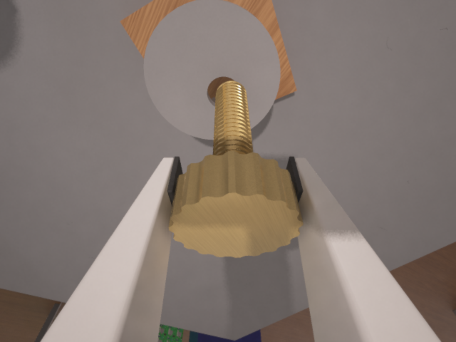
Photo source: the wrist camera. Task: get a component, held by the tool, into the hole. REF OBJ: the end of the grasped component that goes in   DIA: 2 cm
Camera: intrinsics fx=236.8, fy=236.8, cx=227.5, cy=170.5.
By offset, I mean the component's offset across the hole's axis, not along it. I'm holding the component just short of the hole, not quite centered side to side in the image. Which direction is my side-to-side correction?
Leftward.
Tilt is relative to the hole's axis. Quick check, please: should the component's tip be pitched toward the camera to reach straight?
No
